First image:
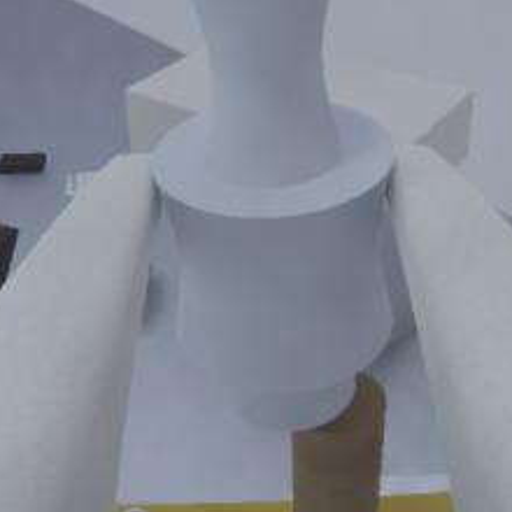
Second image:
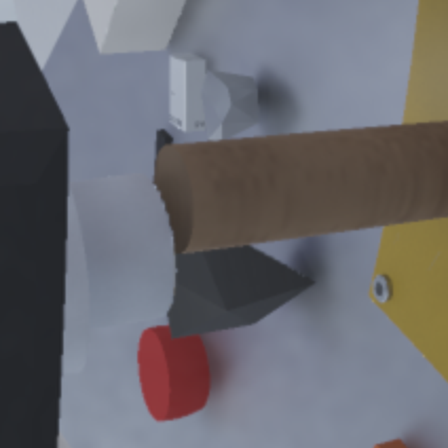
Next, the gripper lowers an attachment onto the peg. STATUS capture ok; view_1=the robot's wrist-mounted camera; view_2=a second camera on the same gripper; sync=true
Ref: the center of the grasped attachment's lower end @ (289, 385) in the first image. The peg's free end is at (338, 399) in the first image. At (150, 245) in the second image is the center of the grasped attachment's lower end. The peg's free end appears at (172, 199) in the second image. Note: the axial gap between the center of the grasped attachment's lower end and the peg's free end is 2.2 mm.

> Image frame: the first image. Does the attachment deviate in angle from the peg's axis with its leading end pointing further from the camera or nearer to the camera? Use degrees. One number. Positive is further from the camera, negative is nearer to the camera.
-0.1
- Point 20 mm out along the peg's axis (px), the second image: (26, 215)
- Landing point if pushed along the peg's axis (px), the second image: (165, 243)
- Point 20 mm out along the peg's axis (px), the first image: (340, 296)
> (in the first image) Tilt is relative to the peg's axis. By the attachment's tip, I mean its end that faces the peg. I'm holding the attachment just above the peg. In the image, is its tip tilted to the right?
Yes
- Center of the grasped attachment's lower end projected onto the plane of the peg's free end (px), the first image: (289, 395)
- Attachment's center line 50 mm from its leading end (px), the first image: (267, 83)
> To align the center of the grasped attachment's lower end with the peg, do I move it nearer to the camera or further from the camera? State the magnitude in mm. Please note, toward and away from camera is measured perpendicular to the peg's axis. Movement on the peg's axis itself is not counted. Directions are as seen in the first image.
Nearer, 1 mm
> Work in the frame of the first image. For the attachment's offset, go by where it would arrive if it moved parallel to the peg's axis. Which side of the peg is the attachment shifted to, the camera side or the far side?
The far side, 1 mm.
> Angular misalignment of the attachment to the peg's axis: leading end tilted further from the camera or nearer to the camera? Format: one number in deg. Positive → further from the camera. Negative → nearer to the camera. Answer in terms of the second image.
-1.2
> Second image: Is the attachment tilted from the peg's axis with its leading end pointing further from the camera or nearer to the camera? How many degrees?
Nearer, 1.2 deg
